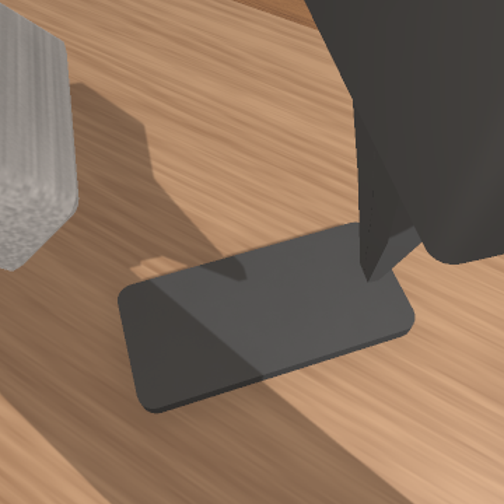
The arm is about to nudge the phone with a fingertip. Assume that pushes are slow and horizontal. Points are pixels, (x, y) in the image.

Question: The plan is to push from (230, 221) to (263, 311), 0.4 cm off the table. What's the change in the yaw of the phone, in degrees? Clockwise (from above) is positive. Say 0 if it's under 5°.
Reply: 0
